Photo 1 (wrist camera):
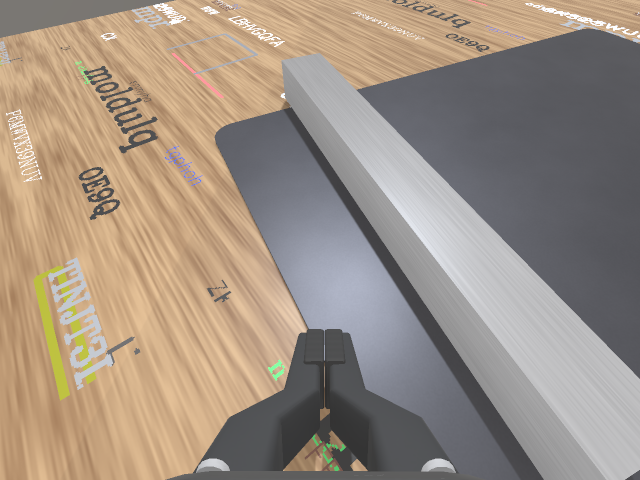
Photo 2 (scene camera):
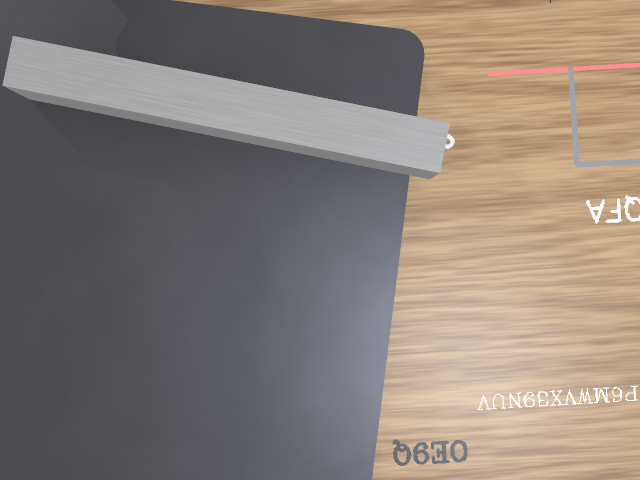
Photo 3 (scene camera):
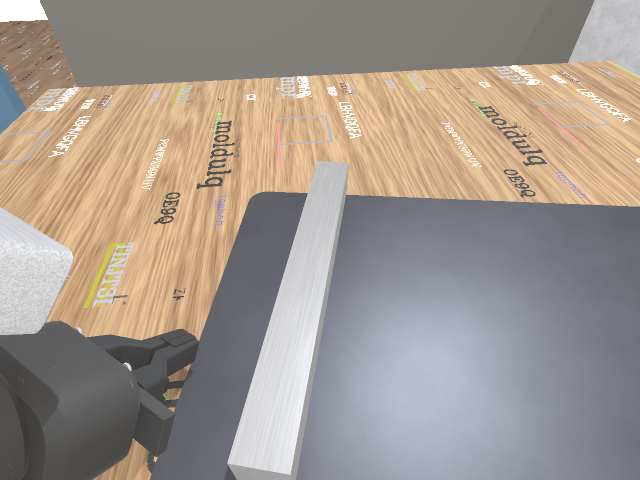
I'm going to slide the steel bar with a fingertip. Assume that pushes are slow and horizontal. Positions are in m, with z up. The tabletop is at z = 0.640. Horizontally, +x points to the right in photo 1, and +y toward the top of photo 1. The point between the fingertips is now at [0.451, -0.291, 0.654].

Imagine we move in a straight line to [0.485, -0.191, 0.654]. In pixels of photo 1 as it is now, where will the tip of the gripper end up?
[387, 161]

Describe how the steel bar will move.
It slides along with almost no turn.
